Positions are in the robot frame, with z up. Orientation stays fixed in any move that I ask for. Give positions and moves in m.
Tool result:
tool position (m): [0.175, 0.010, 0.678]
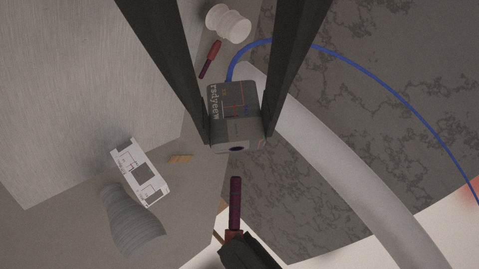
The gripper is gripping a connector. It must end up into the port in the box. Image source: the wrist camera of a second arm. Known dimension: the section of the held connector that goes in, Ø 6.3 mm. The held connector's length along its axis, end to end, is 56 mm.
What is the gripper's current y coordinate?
0.010
